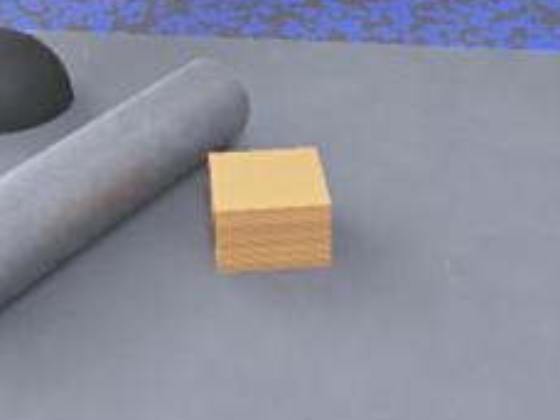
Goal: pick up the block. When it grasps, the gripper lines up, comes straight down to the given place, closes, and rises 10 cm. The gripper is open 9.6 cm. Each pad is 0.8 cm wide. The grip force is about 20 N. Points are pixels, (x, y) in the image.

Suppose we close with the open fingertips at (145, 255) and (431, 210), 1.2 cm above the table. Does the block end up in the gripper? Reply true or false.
true
